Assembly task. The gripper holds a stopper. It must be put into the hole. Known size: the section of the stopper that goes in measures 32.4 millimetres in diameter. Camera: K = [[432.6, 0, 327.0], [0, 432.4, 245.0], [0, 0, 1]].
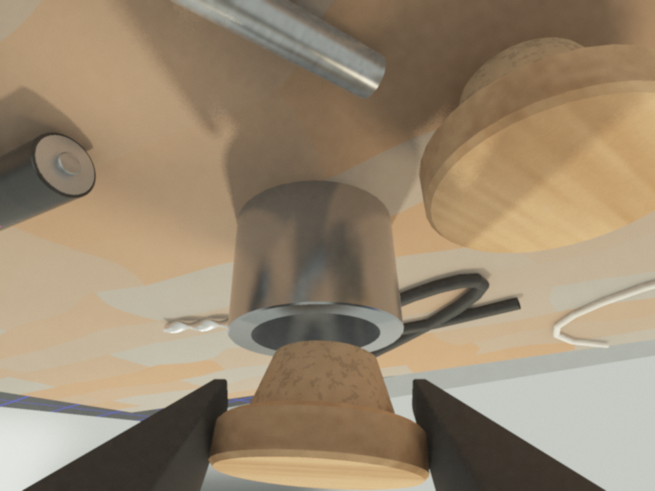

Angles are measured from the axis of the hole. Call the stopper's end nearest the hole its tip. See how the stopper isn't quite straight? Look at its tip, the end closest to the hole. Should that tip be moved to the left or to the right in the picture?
Left
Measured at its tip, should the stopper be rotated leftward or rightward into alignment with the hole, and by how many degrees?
Leftward, 5°
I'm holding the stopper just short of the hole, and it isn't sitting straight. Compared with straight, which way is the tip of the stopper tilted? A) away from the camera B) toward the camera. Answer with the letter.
A
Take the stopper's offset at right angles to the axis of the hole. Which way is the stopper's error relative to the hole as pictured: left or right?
Right
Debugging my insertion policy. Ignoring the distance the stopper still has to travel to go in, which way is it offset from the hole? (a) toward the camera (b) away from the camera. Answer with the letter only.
a
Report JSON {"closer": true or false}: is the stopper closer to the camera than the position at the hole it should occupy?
{"closer": true}
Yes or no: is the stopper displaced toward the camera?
Yes
